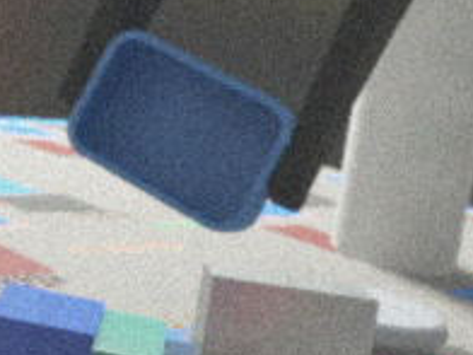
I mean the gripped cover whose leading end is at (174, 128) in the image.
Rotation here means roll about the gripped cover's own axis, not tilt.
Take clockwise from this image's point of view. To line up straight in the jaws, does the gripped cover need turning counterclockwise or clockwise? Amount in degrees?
counterclockwise, 5.6°
